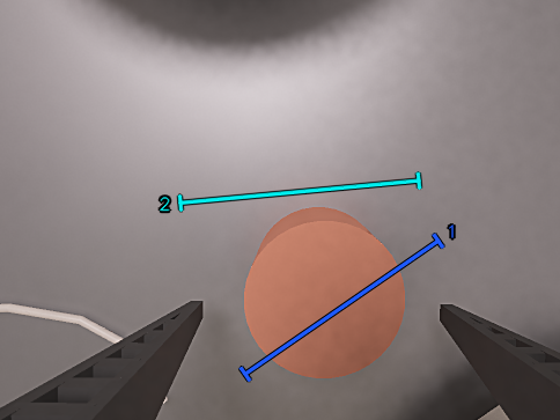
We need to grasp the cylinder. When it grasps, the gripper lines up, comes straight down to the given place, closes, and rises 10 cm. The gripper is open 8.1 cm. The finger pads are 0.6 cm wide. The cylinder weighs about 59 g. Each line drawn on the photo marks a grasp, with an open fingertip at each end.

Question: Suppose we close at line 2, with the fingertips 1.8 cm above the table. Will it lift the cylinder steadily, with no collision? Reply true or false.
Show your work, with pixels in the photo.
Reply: Open fingertips: (180, 202) and (418, 180)
Way in: clear.
Between the pads: nothing. They close 0.5 cm to the side of it.
Answer: false
